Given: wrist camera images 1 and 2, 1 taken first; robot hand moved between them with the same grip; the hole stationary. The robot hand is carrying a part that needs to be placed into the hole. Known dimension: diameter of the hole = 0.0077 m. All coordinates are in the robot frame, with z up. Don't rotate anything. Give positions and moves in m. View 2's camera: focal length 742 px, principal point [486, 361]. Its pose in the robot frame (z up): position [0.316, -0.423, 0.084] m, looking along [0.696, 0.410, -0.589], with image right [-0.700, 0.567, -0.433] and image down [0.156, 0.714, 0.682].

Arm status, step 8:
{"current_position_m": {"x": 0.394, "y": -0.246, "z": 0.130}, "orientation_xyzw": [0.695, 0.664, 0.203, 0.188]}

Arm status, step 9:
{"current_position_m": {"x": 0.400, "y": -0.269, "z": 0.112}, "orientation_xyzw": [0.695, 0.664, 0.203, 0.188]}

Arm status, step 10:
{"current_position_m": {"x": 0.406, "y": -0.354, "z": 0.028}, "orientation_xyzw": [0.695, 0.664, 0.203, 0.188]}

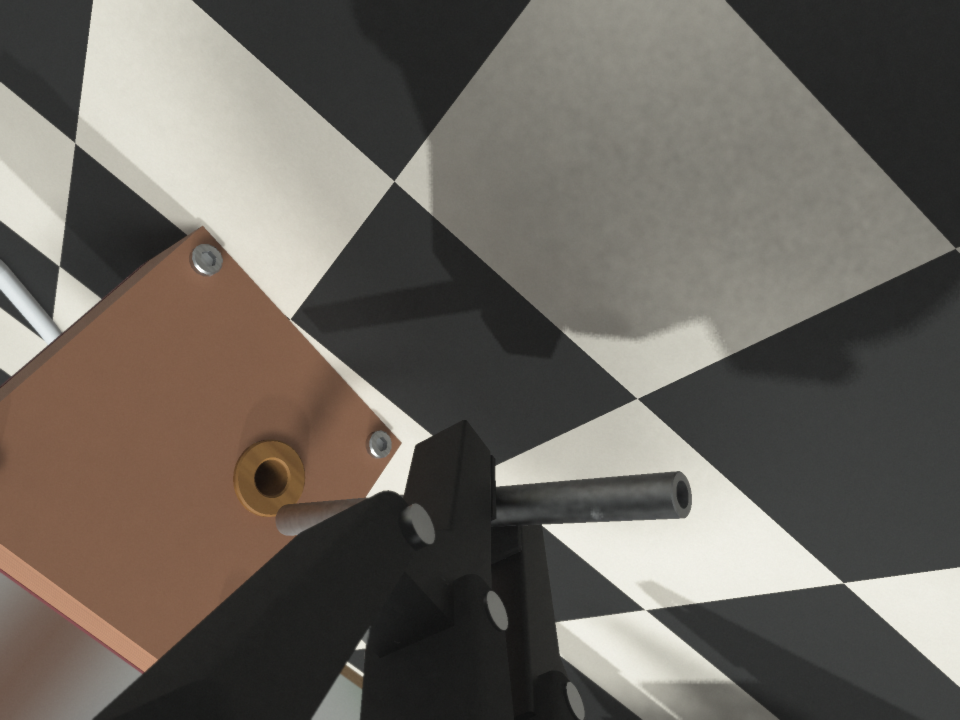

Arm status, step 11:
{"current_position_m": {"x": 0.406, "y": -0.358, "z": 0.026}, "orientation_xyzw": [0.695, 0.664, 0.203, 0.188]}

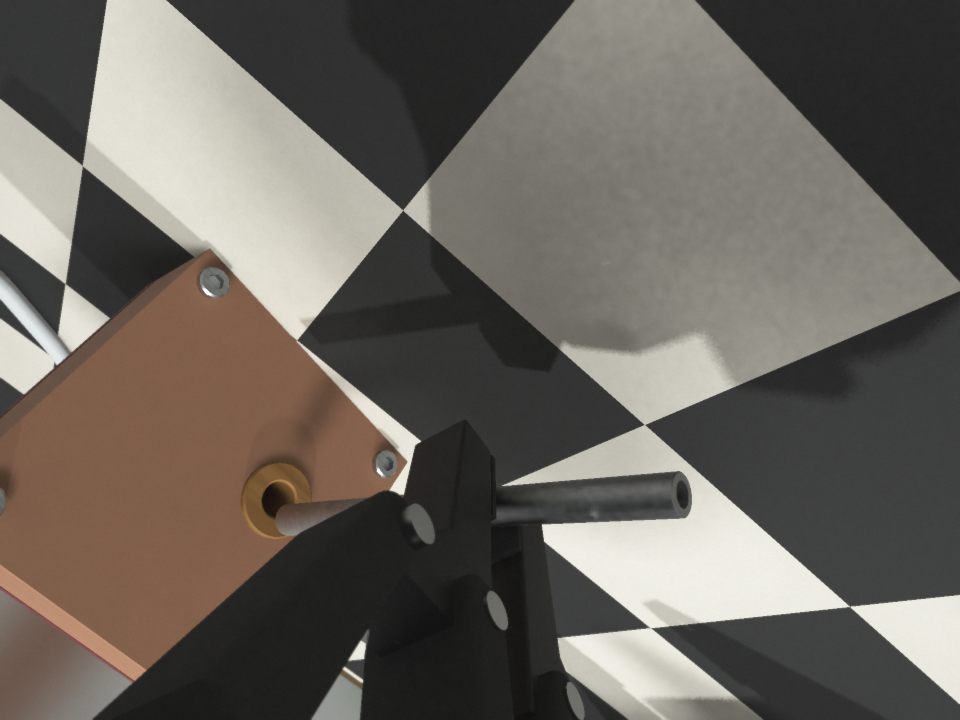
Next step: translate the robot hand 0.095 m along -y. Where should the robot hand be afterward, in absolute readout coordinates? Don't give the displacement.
{"x": 0.406, "y": -0.453, "z": 0.026}

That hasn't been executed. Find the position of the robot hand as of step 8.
{"x": 0.394, "y": -0.246, "z": 0.130}

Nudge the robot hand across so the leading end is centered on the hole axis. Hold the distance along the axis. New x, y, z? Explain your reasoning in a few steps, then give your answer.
Now at {"x": 0.406, "y": -0.358, "z": 0.026}
Move by {"x": 0.000, "y": 0.000, "z": -0.006}
x: 0.406 + 0.000 = 0.406
y: -0.358 + 0.000 = -0.358
z: 0.026 - 0.006 = 0.020
=> {"x": 0.406, "y": -0.358, "z": 0.020}
